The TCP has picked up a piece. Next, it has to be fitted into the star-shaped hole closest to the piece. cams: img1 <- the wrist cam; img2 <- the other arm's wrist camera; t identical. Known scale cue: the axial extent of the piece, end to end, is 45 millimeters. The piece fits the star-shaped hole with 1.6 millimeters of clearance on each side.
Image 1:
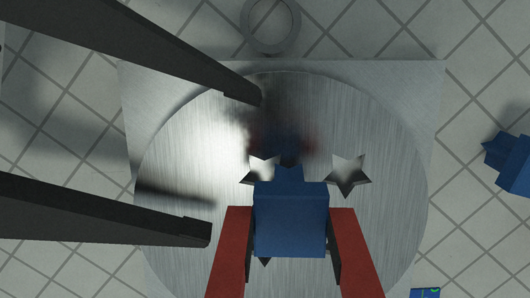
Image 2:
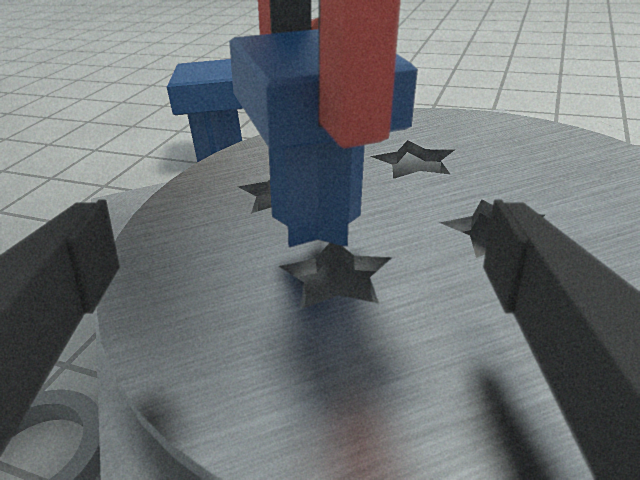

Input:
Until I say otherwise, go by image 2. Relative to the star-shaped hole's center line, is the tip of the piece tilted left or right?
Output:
left

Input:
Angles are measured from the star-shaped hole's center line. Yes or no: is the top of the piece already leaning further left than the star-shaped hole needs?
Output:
no

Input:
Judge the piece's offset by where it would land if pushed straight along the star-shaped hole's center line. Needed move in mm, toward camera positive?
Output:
12.0 mm

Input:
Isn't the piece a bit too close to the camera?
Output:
No

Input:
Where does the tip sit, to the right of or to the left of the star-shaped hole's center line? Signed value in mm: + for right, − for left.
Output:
-4.0

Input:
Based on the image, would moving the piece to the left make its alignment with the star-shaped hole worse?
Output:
Yes
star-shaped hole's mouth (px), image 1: (264, 175)
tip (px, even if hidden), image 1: (287, 179)
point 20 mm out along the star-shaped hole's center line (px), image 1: (264, 190)
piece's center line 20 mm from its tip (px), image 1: (288, 198)
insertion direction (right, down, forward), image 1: [-0.01, -0.32, 0.95]
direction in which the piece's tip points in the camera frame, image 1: [0.04, -0.38, 0.92]
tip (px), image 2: (316, 226)
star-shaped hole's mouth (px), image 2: (336, 273)
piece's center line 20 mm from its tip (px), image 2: (317, 157)
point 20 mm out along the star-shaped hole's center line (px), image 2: (331, 203)
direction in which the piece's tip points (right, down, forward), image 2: [-0.01, 0.82, 0.57]
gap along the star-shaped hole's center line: 6.2 mm
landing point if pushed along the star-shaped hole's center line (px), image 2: (318, 246)
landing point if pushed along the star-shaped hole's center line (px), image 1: (287, 174)
